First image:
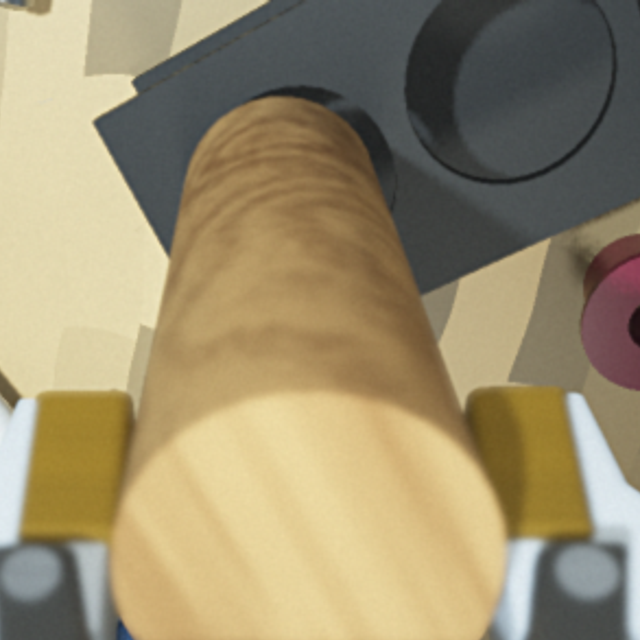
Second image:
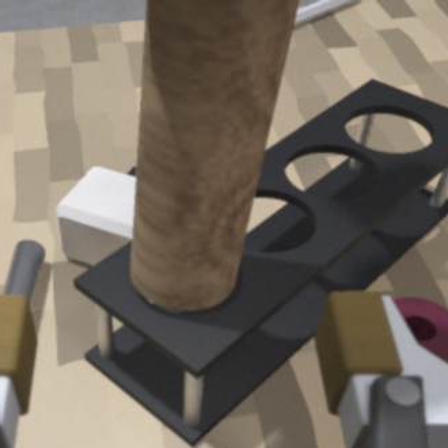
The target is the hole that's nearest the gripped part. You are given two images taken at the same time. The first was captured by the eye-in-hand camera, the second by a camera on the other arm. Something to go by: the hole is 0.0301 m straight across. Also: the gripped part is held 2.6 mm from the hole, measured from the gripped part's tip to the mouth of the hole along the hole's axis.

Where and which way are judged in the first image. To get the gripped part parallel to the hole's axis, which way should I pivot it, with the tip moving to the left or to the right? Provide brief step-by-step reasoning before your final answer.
Tip at x=279, y=196
50 mm back along its center line: x=287, y=308
If it were straight, that would be at x=249, y=311
The difference has a component of 36.3 px to the right
At about 8.55 px/mm, that's 36.3 / 8.55 = 4.2 mm
Its back end leans asin(4.2 / 50) = 5° that way, so its tip points to the left
Final answer: right
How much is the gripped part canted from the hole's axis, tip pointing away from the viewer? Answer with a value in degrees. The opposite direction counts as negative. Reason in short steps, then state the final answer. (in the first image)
If it were straight, the gripped part would be seen about 16° from end-on
It's seen about 15° from end-on
Its back end leans 16 - 15 = 1° toward the viewer, so its tip points away from the viewer
Final answer: 1
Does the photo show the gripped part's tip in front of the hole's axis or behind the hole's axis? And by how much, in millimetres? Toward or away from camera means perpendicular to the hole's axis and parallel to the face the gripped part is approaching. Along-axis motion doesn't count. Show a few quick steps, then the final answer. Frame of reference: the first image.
The first image: tip at x=279, y=196, hole at x=298, y=187
The second image: tip at x=182, y=273, hole at x=190, y=276
Let g be the gap along the axis, d the offset away from the first image's camera, and s the offset to the right in the first image
s ≈ -2.4 mm
In the first image it looks 1.9 mm out along the axis: 0.26 g + 0.97 d + 0.02 s = 1.9
In the second image it looks 0.7 mm out along the axis: 0.72 g - 0.68 d + 0.11 s = 0.7
Solving: g = 2.6 mm, d = 1.3 mm
Final answer: behind, 1.3 mm
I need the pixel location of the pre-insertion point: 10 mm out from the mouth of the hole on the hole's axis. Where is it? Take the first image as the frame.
x=294, y=205
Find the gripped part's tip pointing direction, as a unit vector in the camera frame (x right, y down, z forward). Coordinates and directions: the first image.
[0.03, -0.50, 0.86]
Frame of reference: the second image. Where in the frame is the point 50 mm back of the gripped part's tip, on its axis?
x=207, y=99
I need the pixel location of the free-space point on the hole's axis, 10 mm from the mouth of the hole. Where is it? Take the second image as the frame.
x=191, y=249
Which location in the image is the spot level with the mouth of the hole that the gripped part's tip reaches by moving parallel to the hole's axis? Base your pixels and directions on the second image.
x=182, y=280
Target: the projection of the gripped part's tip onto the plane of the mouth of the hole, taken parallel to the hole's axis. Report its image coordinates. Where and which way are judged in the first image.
x=281, y=192
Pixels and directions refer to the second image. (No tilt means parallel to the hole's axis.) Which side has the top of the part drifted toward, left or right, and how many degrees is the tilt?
Right, 5°
